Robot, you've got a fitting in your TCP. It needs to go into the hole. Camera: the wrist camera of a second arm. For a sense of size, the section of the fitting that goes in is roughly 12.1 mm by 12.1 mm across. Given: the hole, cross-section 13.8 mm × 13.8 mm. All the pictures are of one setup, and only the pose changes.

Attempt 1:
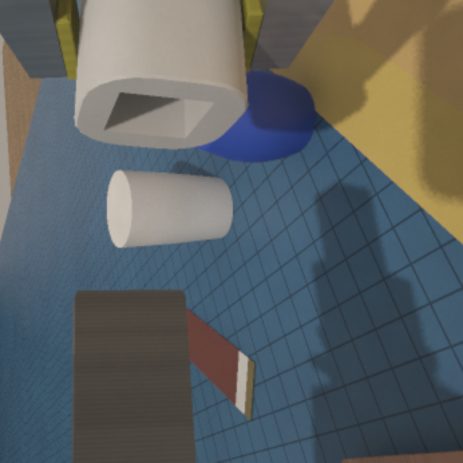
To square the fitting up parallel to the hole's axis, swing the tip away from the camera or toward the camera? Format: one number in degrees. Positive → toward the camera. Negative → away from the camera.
-0.3
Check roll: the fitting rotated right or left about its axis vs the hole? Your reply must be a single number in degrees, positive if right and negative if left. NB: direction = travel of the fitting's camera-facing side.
-5.3
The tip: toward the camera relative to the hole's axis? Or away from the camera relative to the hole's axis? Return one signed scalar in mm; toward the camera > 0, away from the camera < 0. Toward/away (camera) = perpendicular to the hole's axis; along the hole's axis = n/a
8
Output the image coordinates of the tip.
(124, 295)
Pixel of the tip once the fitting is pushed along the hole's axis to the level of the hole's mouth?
(127, 92)
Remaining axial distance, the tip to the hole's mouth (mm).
27 mm

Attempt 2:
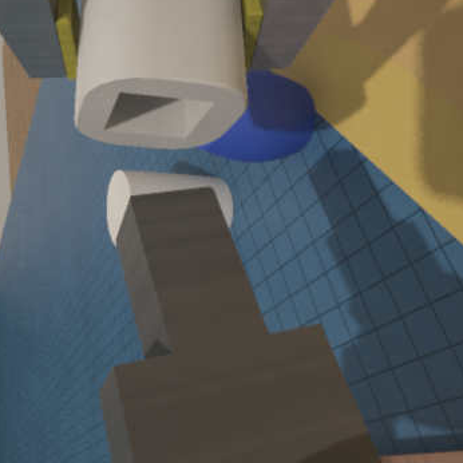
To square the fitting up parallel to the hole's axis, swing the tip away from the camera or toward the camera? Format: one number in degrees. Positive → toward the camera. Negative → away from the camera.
12.4
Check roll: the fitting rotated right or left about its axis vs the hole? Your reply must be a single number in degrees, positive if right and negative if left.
0.0
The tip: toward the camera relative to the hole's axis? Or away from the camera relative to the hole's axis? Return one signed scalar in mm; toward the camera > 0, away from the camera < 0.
-1
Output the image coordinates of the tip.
(161, 212)
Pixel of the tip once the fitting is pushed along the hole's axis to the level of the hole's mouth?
(160, 121)
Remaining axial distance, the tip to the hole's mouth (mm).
14 mm

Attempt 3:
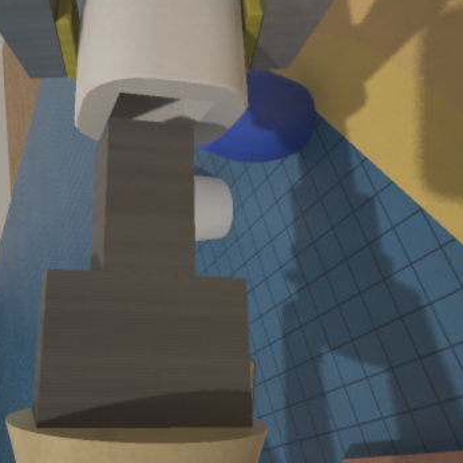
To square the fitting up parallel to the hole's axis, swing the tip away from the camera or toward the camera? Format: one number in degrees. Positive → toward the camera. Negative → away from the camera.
-3.0
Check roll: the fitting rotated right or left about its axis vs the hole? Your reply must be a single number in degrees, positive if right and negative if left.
0.0
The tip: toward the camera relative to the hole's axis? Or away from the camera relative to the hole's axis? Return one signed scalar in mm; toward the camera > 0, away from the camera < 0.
0
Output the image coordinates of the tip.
(141, 134)
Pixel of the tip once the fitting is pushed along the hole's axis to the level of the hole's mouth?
(141, 116)
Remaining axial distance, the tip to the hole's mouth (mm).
3 mm

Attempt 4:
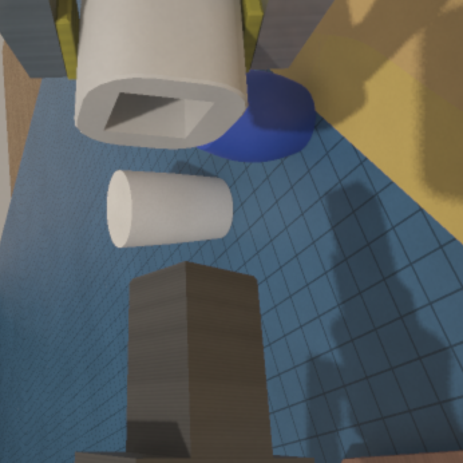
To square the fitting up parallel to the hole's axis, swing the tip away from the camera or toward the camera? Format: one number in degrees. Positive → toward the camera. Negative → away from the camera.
6.0
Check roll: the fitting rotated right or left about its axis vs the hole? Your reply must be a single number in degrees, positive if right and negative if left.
21.8
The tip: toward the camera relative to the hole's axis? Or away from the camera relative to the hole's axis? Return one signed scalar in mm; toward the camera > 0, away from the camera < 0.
0
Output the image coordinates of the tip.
(191, 277)
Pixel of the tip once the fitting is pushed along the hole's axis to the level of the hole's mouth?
(187, 116)
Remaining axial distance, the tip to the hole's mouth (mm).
24 mm

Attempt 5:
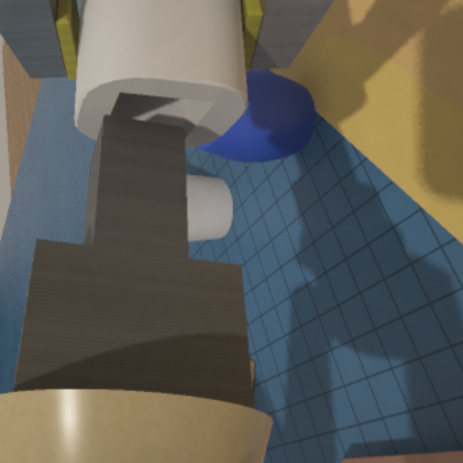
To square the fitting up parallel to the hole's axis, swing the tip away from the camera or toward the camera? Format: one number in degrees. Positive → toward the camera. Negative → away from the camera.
13.8
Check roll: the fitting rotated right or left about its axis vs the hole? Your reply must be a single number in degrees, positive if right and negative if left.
0.0
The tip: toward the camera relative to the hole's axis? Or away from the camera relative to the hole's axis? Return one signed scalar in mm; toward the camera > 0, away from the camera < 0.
-3
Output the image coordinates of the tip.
(135, 142)
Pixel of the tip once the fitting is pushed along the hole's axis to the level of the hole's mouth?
(135, 124)
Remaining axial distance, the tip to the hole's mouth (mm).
3 mm

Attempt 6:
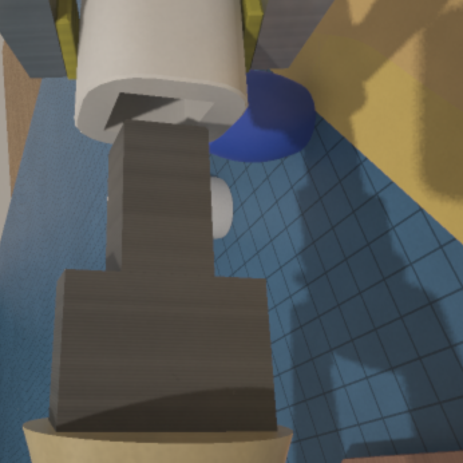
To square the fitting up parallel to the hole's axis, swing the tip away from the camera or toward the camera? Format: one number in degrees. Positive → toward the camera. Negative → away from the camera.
0.0
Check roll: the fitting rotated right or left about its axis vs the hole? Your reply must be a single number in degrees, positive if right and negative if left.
0.0
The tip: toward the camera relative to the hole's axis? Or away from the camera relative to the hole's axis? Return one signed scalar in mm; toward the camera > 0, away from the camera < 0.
0
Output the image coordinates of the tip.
(155, 138)
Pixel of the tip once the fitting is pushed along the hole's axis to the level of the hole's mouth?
(155, 117)
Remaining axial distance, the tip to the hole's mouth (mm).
3 mm

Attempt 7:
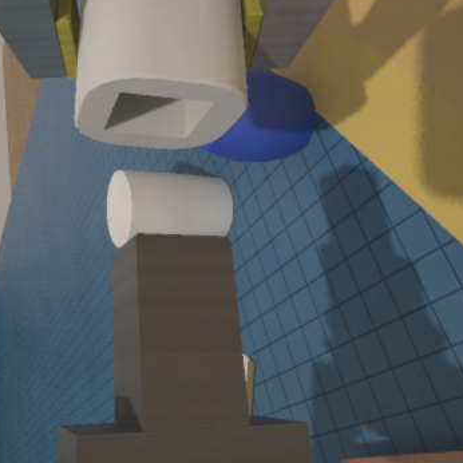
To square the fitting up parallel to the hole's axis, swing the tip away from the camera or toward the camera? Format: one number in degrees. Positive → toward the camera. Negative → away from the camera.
0.9
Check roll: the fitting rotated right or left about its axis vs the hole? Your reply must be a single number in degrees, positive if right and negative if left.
3.4
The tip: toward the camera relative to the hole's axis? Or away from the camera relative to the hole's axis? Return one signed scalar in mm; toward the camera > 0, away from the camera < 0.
4
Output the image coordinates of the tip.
(167, 244)
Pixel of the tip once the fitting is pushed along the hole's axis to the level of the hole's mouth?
(165, 104)
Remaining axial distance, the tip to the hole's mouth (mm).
20 mm

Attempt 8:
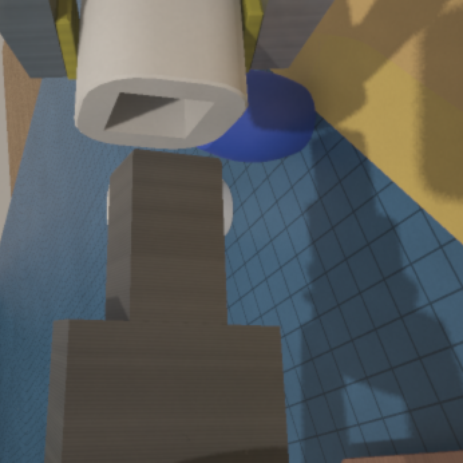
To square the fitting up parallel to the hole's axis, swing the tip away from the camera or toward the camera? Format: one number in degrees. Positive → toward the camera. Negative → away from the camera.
-2.2
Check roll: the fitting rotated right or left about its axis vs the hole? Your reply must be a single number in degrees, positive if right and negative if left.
3.9
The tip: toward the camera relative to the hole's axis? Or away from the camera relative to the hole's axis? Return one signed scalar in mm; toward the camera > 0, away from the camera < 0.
4
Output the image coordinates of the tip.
(162, 165)
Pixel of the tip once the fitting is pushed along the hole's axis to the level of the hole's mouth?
(162, 106)
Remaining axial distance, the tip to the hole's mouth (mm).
9 mm
